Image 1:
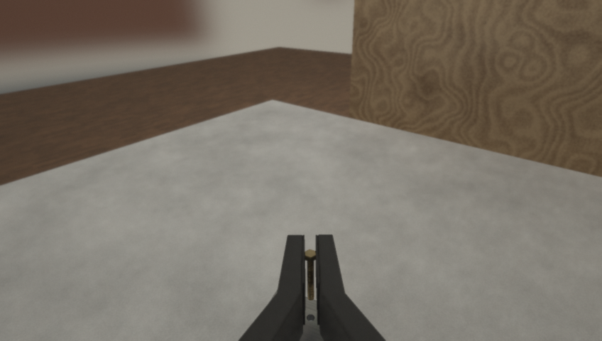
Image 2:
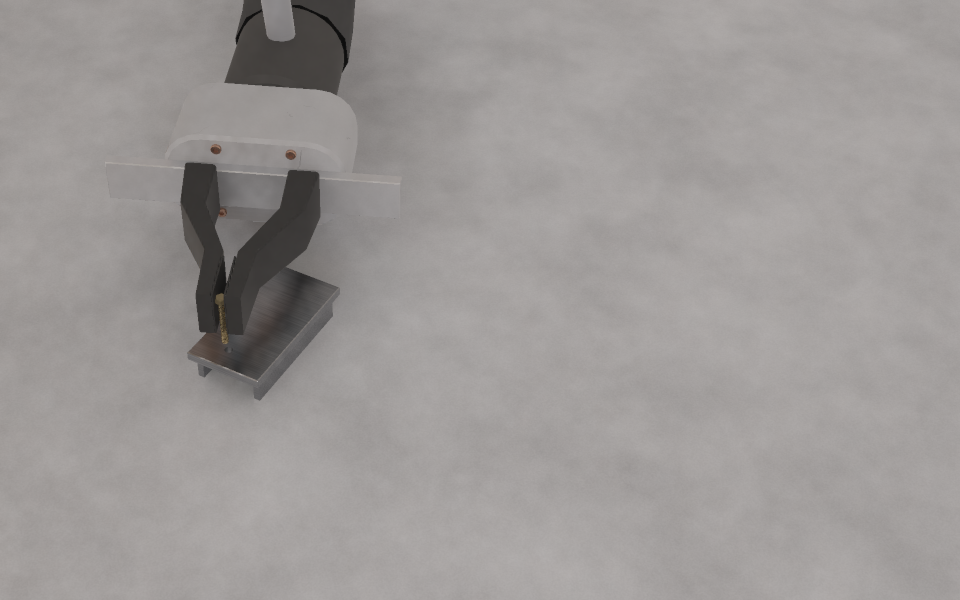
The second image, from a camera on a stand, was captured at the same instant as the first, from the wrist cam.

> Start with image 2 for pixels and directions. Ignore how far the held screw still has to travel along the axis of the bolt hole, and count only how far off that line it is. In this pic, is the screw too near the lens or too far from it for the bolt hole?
Too near
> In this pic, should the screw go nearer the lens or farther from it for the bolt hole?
Farther
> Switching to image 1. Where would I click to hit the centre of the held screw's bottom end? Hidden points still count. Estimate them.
[310, 298]
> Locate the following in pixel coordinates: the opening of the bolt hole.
[310, 317]
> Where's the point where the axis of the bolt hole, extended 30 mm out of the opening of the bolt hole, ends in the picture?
[309, 266]
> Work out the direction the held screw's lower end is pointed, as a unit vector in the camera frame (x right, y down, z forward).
[0.02, 0.88, 0.47]
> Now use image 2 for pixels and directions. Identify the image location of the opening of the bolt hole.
[228, 349]
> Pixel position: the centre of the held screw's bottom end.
[225, 341]
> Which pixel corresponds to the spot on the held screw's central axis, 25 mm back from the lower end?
[221, 298]
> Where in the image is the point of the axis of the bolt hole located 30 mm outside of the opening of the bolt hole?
[223, 298]
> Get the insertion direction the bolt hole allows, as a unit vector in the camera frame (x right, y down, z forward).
[-0.06, 0.74, 0.67]
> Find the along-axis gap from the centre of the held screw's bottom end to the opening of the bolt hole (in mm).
8.2 mm
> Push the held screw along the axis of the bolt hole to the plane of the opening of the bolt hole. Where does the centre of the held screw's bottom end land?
[226, 355]
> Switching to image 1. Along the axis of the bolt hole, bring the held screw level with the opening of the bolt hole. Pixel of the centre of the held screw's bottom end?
[311, 310]
